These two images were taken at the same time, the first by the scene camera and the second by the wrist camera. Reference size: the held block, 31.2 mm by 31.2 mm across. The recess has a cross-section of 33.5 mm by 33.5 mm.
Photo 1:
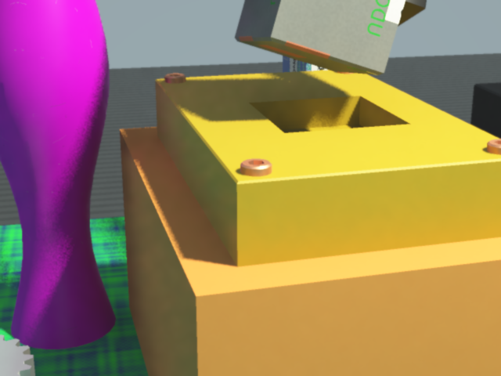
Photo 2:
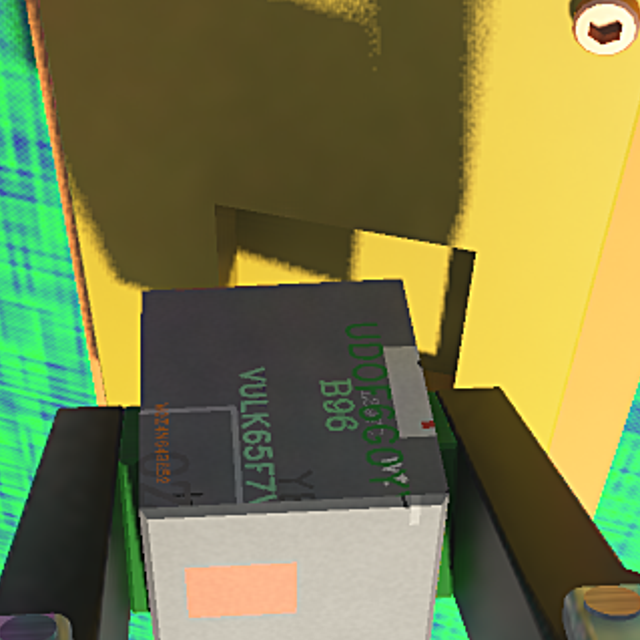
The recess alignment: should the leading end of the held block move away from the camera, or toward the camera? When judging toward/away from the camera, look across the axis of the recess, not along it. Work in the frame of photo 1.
Toward

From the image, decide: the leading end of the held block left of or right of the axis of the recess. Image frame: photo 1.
Left

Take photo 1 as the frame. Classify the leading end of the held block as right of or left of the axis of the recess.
Left

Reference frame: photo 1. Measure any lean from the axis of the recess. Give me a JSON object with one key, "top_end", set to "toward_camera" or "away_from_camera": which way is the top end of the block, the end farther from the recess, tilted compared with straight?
{"top_end": "away_from_camera"}

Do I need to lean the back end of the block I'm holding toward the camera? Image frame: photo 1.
Yes.

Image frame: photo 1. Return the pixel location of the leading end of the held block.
(305, 57)

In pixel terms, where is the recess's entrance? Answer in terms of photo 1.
(325, 112)

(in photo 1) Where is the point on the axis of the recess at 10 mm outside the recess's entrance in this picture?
(326, 75)

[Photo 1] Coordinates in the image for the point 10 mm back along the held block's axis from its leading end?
(315, 20)

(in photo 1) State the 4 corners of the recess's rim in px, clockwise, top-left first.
(248, 102), (360, 95), (410, 124), (284, 133)

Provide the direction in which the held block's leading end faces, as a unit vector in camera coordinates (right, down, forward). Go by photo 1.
[-0.27, 0.96, 0.08]

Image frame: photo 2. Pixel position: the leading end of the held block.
(272, 379)

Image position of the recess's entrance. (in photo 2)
(338, 319)

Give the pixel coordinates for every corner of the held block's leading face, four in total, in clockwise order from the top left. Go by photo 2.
(148, 291), (394, 280), (381, 456), (163, 467)

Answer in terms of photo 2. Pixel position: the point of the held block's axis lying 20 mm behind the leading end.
(282, 491)

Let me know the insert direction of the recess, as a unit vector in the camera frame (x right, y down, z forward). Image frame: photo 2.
[0.28, -0.78, 0.55]

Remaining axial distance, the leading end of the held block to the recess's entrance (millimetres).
14.6 mm

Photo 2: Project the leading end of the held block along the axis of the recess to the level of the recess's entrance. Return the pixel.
(300, 298)

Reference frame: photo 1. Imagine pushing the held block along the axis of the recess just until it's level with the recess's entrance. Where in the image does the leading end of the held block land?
(303, 111)

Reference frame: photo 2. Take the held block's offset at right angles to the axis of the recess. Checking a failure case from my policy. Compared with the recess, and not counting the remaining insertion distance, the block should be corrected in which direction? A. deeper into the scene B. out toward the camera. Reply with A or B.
A

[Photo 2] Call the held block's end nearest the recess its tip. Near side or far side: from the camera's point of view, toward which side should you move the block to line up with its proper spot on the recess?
Far side
